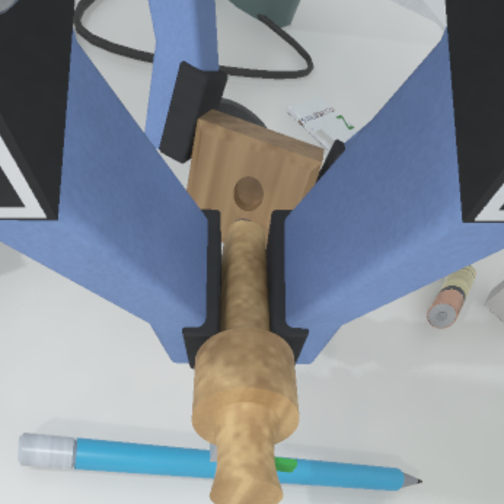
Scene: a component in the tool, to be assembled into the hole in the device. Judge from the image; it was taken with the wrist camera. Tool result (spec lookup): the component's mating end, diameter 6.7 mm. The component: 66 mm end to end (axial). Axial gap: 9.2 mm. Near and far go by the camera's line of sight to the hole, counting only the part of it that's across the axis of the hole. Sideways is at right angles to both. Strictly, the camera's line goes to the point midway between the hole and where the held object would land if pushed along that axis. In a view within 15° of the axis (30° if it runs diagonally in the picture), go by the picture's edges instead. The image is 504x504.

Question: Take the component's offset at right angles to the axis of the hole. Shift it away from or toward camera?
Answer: Toward
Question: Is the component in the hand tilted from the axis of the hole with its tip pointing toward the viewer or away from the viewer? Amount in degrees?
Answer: 9 degrees toward
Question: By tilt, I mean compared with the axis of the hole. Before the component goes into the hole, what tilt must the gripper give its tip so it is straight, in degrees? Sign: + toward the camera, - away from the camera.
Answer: -9°
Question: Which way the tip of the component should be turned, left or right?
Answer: It should be turned to the right.
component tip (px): (242, 232)
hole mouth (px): (248, 194)
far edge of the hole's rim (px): (241, 209)
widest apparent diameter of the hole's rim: 35 px
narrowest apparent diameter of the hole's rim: 30 px
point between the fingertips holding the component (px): (242, 315)
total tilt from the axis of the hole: 18 degrees
